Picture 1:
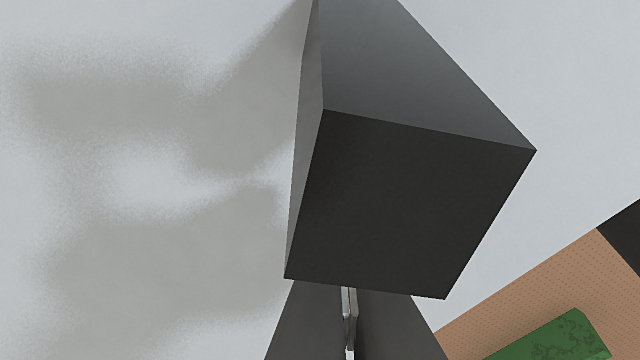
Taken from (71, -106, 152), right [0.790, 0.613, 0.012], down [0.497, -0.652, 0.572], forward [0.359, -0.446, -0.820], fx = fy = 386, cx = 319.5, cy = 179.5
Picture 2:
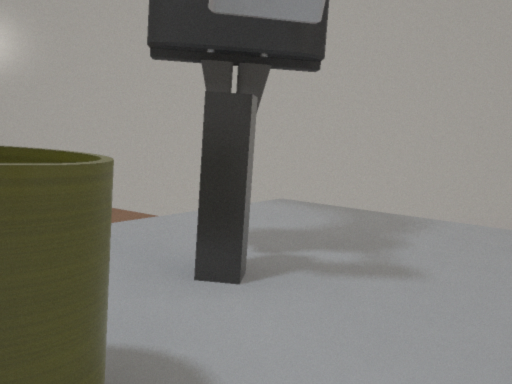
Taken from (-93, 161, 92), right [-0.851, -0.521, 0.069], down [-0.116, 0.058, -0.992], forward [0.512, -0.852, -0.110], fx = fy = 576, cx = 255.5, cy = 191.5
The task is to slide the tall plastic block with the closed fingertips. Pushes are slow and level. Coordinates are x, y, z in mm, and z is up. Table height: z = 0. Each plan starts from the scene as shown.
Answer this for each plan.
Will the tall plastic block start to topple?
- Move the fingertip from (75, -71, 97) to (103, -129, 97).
Yes
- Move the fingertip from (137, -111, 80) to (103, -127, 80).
Yes
